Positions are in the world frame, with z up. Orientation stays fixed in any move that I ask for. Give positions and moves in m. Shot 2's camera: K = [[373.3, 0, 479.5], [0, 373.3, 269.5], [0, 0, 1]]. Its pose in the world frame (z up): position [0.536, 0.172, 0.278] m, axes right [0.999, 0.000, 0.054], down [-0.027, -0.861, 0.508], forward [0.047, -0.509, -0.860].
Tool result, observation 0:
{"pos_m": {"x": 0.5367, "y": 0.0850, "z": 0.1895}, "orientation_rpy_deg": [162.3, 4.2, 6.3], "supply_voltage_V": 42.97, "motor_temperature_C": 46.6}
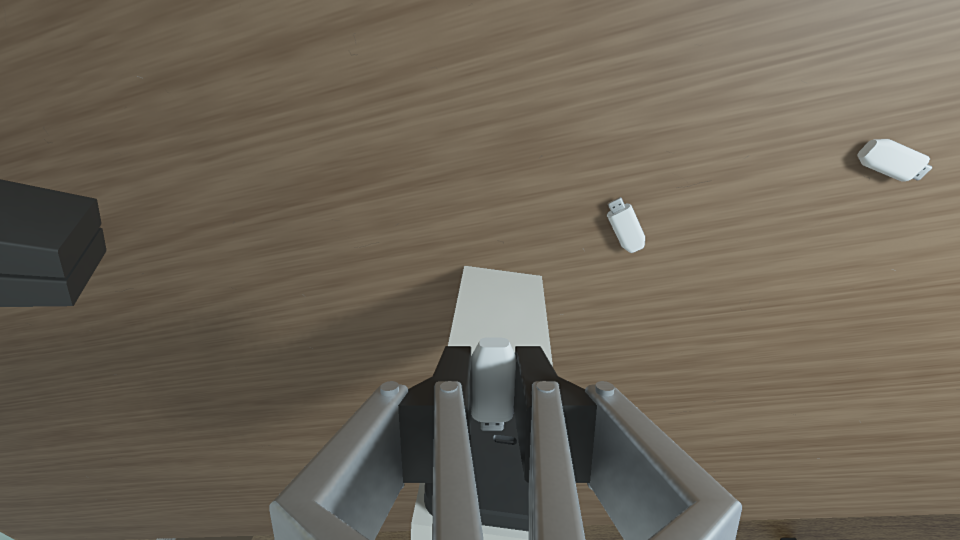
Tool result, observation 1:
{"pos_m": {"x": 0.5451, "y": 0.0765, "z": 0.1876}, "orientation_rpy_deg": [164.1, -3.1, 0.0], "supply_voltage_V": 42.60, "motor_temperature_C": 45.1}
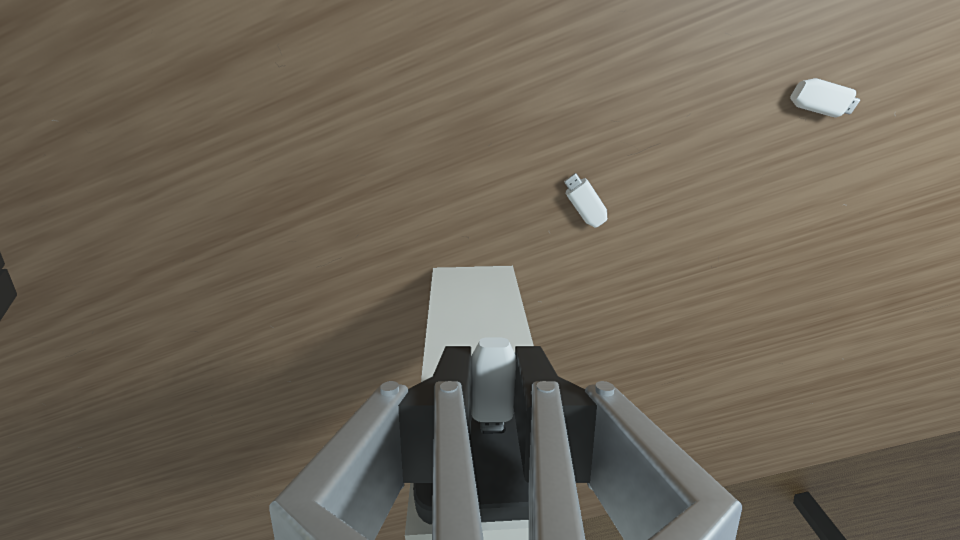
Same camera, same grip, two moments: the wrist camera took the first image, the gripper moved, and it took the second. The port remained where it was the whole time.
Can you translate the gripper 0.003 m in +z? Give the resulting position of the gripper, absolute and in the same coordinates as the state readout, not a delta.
{"x": 0.5451, "y": 0.0765, "z": 0.1906}

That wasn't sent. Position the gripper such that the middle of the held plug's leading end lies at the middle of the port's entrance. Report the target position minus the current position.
{"x": 0.0005, "y": -0.0003, "z": 0.0004}

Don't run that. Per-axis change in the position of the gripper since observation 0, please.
{"x": 0.0084, "y": -0.0085, "z": -0.0019}
